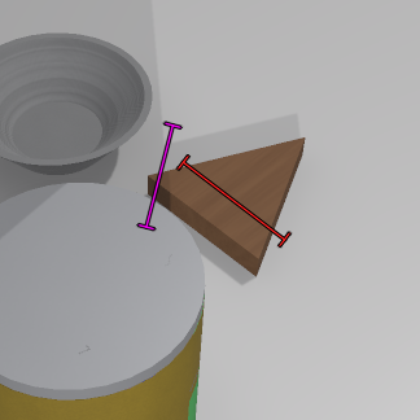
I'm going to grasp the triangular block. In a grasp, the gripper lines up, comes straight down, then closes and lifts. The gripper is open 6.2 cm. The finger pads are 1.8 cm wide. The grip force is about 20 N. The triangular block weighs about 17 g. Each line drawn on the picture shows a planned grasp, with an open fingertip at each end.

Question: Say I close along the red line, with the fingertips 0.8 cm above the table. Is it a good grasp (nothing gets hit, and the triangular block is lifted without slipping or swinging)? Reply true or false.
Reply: true
